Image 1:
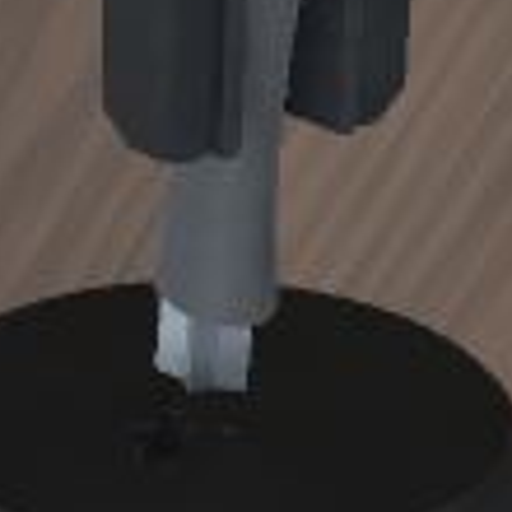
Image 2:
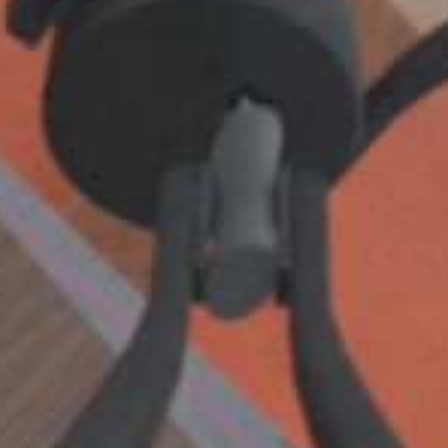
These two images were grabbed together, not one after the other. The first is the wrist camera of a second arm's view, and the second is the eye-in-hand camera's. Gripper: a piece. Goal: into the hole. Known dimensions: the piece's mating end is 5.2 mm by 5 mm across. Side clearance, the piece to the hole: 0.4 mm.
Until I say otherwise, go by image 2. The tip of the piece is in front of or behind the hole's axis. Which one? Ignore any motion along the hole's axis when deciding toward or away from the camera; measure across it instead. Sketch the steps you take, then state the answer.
Image 2: tip at (248, 115), hole at (246, 107)
Image 1: tip at (205, 374), hole at (173, 439)
Let g be the gap along the axis, d the offset away from image 2's camera, and s the offset to the right in image 2
s ≈ 0.2 mm
In image 2 it looks 0.9 mm out along the axis: 0.61 g + 0.79 d = 0.9
In image 1 it looks 3.5 mm out along the axis: 0.88 g + 0.36 d - 0.29 s = 3.5
Solving: g = 5.2 mm, d = -2.9 mm
Final answer: In front
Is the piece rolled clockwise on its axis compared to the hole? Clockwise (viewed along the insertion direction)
No
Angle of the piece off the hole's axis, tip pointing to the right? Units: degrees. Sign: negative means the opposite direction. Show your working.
Tip at (248, 115)
20 mm back along its center line: (242, 231)
If it were straight, that would be at (249, 240)
The difference has a component of 6.1 px to the left
At about 10.31 px/mm, that's 6.1 / 10.31 = 0.6 mm
Its back end leans asin(0.6 / 20) = 2° that way, so its tip points to the right
Final answer: 2
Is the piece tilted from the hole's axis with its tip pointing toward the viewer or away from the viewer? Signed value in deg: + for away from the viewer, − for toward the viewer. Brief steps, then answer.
If it were straight, the piece would be seen about 38° from end-on
It's seen about 34° from end-on
Its back end leans 38 - 34 = 4° toward the viewer, so its tip points away from the viewer
Final answer: 4
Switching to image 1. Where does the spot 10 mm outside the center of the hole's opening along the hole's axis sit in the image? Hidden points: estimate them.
(176, 277)
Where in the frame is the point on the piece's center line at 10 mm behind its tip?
(221, 207)
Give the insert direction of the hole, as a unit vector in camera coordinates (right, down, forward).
[-0.05, 0.90, 0.44]
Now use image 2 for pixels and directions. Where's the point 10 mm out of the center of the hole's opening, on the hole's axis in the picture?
(247, 164)
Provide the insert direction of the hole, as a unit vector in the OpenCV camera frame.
[-0.04, -0.61, 0.79]
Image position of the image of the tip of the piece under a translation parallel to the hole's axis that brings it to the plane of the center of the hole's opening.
(248, 86)
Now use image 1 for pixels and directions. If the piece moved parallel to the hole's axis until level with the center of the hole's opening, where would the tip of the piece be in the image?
(203, 459)
